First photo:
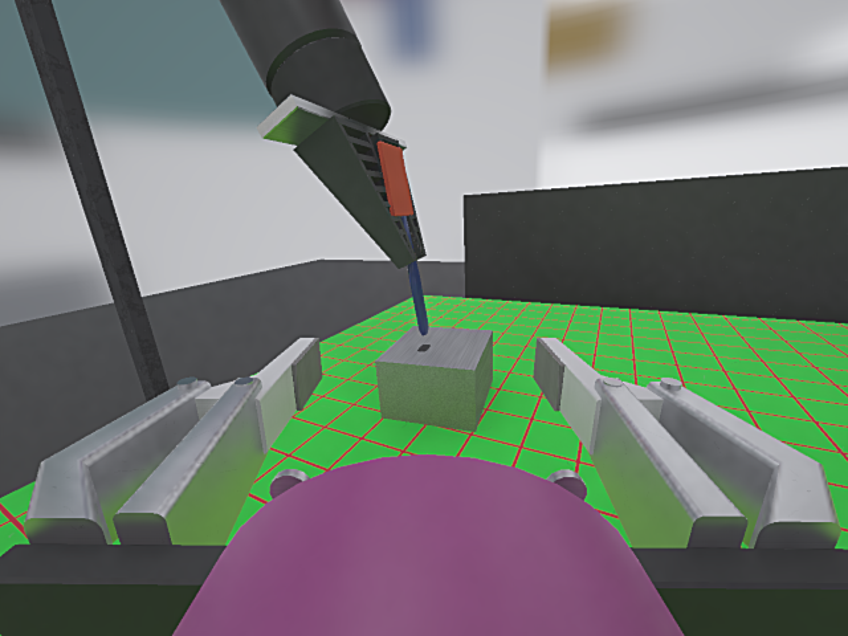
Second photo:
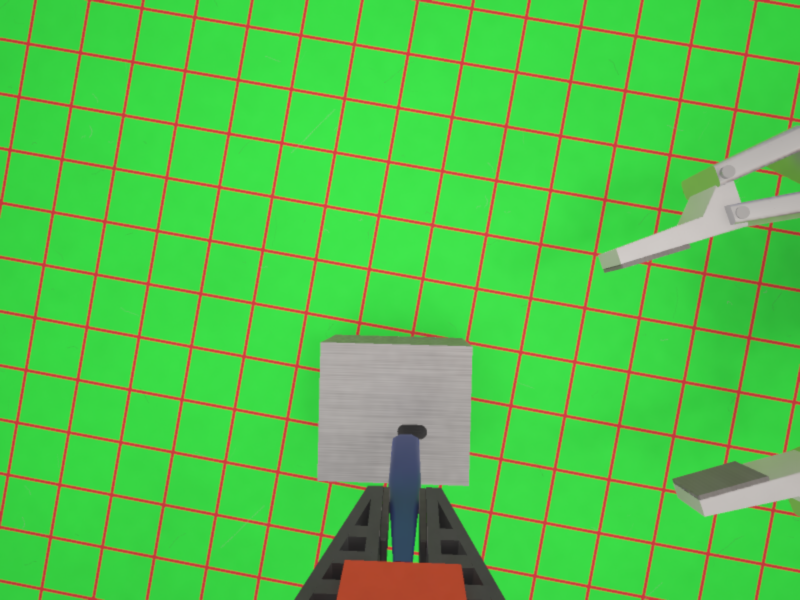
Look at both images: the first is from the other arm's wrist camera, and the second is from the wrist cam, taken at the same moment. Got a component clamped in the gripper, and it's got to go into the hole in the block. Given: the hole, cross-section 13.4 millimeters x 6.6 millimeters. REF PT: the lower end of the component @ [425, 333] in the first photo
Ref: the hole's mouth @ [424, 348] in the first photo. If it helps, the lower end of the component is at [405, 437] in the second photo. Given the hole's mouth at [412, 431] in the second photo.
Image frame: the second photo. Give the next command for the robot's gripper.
Tilt the component's rear end 7 deg nearer to the camera, pivoting on its leading end. Shift the component 0.27 cm to the right. Then slide it straight in.
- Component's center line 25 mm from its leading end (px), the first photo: [418, 297]
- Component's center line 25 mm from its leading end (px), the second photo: [405, 466]
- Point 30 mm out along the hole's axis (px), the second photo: [412, 455]
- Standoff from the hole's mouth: 0.90 cm
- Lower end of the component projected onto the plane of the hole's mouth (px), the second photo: [406, 431]
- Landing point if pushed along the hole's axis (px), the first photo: [425, 346]
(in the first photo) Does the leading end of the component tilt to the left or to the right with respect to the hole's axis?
Right
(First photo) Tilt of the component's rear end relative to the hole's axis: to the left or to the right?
Left
